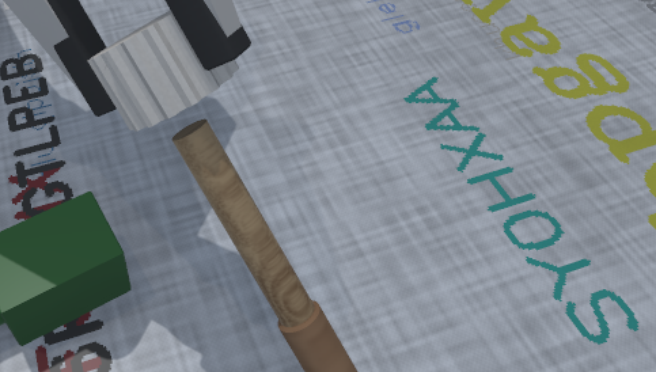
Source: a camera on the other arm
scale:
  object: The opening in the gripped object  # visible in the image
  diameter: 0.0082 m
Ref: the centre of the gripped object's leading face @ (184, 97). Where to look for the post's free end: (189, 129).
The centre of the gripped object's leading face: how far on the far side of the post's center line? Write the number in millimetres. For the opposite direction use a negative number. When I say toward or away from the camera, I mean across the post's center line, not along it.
3.8
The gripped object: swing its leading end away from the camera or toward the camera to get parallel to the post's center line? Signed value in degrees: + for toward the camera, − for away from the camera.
-0.3
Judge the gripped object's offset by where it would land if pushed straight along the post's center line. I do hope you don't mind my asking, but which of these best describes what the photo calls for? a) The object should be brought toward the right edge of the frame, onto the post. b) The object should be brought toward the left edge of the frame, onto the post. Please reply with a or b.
b
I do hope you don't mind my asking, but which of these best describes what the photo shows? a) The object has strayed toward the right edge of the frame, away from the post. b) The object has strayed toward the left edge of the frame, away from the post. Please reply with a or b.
a
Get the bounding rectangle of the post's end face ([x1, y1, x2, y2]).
[171, 119, 206, 140]
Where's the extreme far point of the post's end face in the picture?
(187, 126)
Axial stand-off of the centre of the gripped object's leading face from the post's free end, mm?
5.4 mm
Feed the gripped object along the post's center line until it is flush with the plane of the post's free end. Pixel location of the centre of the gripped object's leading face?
(197, 120)
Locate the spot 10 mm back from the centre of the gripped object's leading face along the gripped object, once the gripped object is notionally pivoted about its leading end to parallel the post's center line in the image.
(159, 54)
